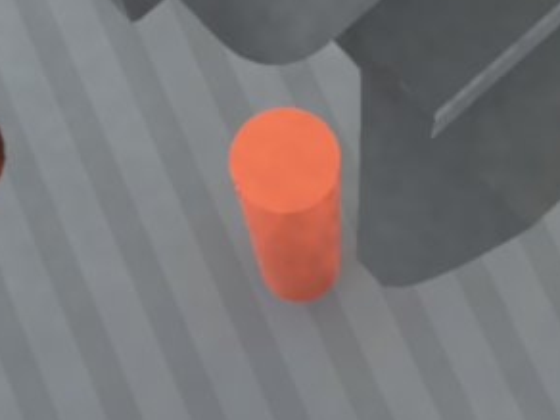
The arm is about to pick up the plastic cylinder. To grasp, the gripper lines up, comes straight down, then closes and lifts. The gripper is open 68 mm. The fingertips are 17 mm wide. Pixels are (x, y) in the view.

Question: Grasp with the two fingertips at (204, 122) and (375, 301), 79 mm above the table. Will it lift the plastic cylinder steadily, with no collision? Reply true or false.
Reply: true
